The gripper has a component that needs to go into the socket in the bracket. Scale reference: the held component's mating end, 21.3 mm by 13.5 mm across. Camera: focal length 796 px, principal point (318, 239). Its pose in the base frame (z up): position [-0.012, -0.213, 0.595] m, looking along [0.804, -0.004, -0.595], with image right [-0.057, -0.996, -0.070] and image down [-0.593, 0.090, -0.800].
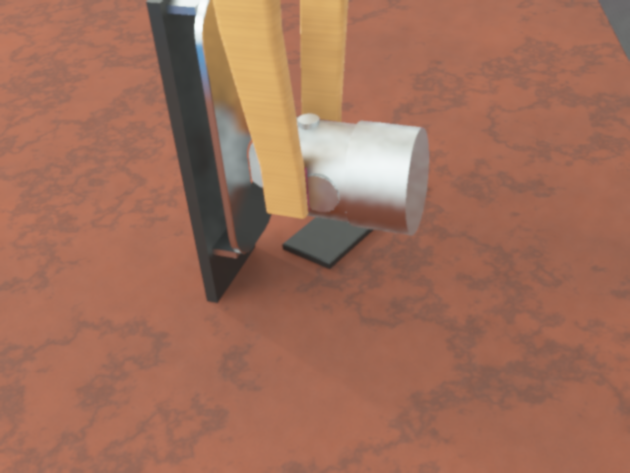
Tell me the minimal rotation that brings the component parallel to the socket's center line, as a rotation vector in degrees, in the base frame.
[0, 0, 1]

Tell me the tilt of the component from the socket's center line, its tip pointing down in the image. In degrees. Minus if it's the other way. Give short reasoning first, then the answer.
Tip at (256, 160)
50 mm back along its center line: (369, 175)
If it were straight, that would be at (369, 175)
The difference has a component of 0.9 px down in the image
At about 2.49 px/mm, that's 0.9 / 2.49 = 0.4 mm
Its tail end leans asin(0.4 / 50) = 0° that way
So: 0

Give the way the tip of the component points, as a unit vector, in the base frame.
[0.40, 0.91, 0.00]

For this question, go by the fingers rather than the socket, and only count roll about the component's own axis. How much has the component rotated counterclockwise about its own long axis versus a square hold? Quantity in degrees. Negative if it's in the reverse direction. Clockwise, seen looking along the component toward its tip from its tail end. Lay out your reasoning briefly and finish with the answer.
Across its tip, its midline runs from (253, 141) to (258, 179)
Square in the fingers, that would run from (253, 142) to (258, 178)
So it's rolled about 1° clockwise
So: -1

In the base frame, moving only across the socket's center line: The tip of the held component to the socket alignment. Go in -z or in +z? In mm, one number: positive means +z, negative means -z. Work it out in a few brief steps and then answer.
Move down in the image ≈ 0.0 mm, along [-0.51, 0.21, -0.83]
Move away from the camera ≈ 1.9 mm, along [0.77, -0.32, -0.55]
z: 0.0 × -0.83 + 1.9 × -0.55 = -1.0 mm
So: -1.0
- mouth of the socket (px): (255, 160)
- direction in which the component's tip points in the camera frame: [-0.93, -0.15, 0.32]
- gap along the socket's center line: 1.1 mm
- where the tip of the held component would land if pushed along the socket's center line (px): (253, 160)
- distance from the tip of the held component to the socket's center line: 1.9 mm
